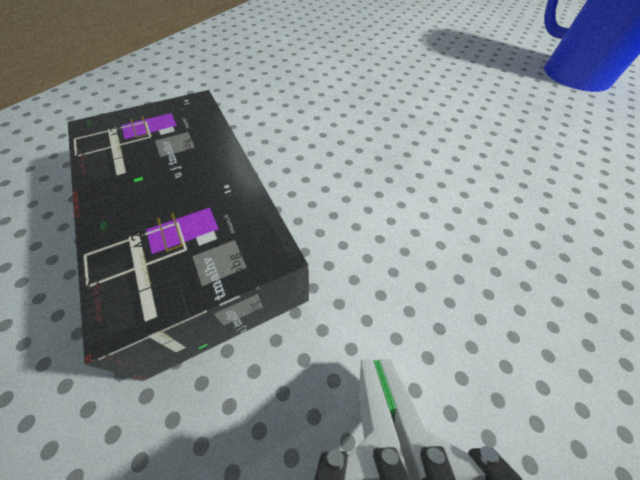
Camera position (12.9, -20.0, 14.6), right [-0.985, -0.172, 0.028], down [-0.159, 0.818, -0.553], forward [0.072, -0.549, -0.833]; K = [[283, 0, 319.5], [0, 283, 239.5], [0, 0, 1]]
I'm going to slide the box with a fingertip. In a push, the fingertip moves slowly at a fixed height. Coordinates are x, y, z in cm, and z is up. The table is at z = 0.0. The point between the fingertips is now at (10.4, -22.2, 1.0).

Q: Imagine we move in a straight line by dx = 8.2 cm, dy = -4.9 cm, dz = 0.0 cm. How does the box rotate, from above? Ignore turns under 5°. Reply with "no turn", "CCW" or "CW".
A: no turn

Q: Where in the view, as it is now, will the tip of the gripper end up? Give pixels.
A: (233, 255)

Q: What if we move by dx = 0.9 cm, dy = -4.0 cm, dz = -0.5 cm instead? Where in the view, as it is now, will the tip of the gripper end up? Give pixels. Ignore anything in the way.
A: (361, 296)

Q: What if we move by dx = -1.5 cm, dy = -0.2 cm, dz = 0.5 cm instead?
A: (412, 378)

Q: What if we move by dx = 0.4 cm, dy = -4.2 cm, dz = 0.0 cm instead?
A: (371, 290)
